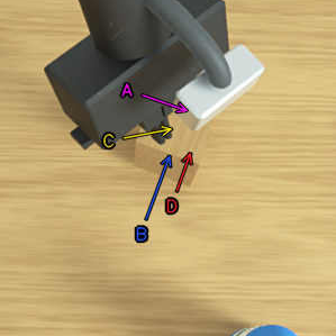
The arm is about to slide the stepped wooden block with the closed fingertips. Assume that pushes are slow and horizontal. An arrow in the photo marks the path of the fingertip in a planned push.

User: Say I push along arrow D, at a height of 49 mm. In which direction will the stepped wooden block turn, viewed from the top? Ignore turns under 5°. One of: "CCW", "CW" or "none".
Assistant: CCW
